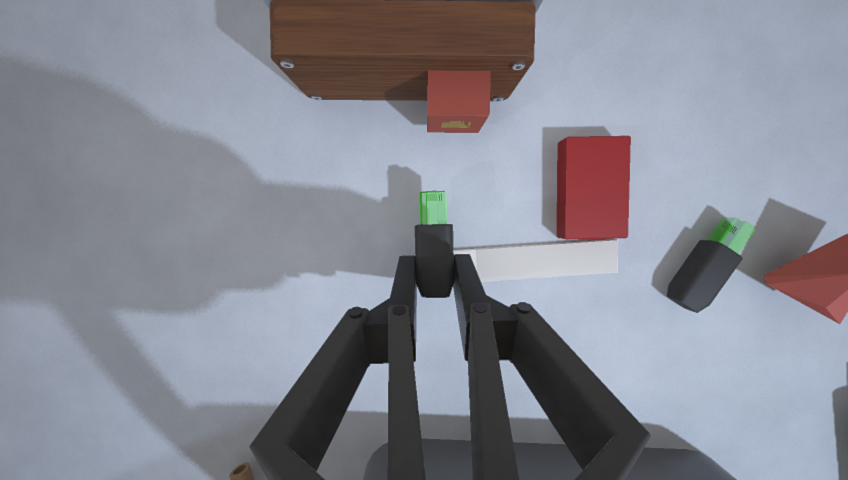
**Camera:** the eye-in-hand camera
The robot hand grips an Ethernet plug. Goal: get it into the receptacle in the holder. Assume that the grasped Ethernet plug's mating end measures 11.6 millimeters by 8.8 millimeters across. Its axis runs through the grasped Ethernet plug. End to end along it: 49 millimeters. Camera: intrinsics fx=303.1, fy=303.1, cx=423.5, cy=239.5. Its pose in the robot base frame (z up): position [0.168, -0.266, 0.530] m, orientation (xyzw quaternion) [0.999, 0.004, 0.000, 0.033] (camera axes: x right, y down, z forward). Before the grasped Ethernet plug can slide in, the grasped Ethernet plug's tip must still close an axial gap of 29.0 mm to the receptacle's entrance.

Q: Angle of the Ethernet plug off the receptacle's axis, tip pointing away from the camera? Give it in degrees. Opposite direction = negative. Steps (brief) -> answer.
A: If it were straight, the Ethernet plug would be seen about 85° from end-on
It's seen about 84° from end-on
Its back end leans 85 - 84 = 1° closer to the camera, so its tip points farther from the camera
Answer: 1
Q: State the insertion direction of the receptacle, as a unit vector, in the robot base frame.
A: [0.00, 1.00, 0.00]
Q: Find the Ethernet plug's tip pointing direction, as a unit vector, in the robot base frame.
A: [-0.04, 1.00, -0.01]
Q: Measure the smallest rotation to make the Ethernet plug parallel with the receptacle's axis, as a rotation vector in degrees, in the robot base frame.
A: [0, 0, -2]
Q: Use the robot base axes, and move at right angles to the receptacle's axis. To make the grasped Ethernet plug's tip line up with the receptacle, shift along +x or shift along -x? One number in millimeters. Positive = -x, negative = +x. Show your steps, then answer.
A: Move right ≈ 9.8 mm, along [1.00, 0.00, 0.06]
Move farther from the camera ≈ -3.8 mm, along [0.06, 0.00, -1.00]
x: 9.8 × 1.0 + -3.8 × 0.06 = 9.6 mm
Answer: -9.6
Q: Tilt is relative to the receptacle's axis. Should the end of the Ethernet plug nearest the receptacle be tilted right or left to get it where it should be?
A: right
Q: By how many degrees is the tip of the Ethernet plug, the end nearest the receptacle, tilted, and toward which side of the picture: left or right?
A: 2° to the left
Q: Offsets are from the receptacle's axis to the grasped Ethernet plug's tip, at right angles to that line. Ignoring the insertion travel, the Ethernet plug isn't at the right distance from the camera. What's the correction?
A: Bring it closer to the camera.
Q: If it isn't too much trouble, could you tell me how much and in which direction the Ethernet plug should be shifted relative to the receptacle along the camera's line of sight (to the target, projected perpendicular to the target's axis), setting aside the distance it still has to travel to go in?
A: 3.8 mm toward the camera
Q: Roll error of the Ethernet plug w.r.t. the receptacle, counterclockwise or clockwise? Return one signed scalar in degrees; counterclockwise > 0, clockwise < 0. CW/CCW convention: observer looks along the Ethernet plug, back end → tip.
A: 9
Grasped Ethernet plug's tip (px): (433, 191)
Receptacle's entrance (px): (455, 125)
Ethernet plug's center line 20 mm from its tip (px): (434, 235)
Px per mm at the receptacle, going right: 2.3
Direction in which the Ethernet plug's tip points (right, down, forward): [-0.03, -1.00, -0.06]
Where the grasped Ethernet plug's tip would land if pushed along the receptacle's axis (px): (433, 128)
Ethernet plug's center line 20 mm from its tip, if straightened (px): (432, 235)
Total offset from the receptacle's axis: 10.5 mm
